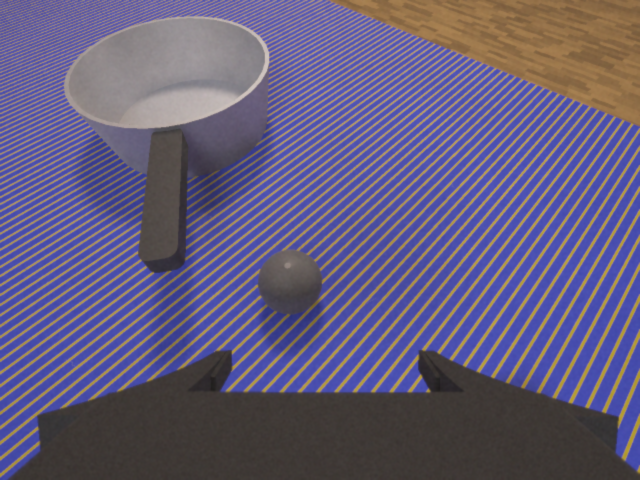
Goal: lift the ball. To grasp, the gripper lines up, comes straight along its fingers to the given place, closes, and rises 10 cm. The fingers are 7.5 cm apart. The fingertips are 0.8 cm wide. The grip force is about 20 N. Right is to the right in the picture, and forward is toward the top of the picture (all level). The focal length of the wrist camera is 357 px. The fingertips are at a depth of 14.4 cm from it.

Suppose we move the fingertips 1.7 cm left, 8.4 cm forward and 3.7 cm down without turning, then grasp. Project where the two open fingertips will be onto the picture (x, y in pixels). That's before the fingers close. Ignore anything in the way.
(236, 239) and (357, 238)

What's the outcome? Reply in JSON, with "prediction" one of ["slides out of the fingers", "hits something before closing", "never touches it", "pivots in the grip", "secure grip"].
{"prediction": "never touches it"}

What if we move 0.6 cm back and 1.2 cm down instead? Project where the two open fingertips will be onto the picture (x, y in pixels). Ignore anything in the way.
(236, 380) and (414, 380)

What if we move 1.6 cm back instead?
(226, 400) and (424, 401)

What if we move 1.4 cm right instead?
(266, 359) and (452, 359)

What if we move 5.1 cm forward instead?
(246, 252) and (401, 252)
